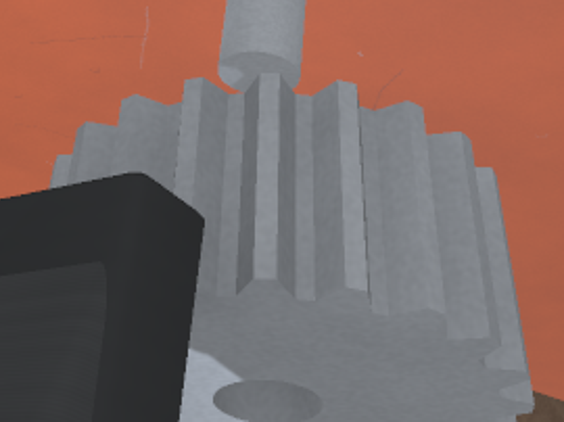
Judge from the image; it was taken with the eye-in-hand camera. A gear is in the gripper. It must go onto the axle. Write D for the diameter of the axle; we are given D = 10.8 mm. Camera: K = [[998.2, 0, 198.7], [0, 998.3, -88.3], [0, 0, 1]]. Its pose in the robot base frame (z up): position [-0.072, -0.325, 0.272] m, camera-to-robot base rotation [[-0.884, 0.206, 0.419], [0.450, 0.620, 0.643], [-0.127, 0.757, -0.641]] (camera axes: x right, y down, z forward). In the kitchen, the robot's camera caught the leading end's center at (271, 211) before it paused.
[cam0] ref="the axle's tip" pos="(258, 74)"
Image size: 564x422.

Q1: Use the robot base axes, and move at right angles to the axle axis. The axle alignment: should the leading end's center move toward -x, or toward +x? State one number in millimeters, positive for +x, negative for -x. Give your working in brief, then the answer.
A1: Move to the right ≈ -3.1 mm, along [-0.89, 0.45, 0.00]
Move away from the viewer ≈ 2.9 mm, along [0.45, 0.89, 0.00]
x: -3.1 × -0.89 + 2.9 × 0.45 = 4.1 mm
So: 4.1
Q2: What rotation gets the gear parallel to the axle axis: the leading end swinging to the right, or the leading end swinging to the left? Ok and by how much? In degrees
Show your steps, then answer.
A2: Leading end at (271, 211)
20 mm back along its center line: (268, 389)
If it were straight, that would be at (255, 396)
The difference has a component of 11.3 px to the right
At about 9.89 px/mm, that's 11.3 / 9.89 = 1.1 mm
Its back end leans asin(1.1 / 20) = 3° that way, so its leading end points to the left
So: Right, 3 degrees
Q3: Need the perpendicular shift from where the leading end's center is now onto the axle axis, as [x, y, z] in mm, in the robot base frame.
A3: [4.1, 1.2, 0.0]
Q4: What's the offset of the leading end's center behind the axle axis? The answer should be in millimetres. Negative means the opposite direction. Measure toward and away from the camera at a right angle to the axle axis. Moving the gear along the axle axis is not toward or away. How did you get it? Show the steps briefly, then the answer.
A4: Leading end at (271, 211), axle at (258, 74)
Gap along the axis ≈ 19.7 mm
Pushed straight on, it lands at (283, 65)
Its miss has a component of 11.7 px toward the viewer
Scale that way ≈ 4.09 px/mm
Offset = 11.7 / 4.09 = 2.9 mm
So: -2.9
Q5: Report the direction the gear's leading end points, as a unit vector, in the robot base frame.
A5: [0.10, 0.08, -0.99]
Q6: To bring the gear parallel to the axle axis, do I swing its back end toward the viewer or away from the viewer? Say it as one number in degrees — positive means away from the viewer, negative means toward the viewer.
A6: 7
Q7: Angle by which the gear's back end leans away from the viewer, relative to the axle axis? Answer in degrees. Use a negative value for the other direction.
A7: -7
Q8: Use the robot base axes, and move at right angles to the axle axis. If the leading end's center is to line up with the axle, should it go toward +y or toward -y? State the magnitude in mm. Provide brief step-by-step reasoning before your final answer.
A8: Move to the right ≈ -3.1 mm, along [-0.89, 0.45, 0.00]
Move away from the viewer ≈ 2.9 mm, along [0.45, 0.89, 0.00]
y: -3.1 × 0.45 + 2.9 × 0.89 = 1.2 mm
So: +y, 1.2 mm
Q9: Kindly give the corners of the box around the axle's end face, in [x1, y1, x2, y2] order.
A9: [217, 51, 300, 95]
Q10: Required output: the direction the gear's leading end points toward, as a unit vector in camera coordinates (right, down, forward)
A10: [0.07, -0.68, 0.73]
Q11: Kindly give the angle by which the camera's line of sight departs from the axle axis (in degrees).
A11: 59 degrees
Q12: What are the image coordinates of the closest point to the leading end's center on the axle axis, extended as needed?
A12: (243, 218)
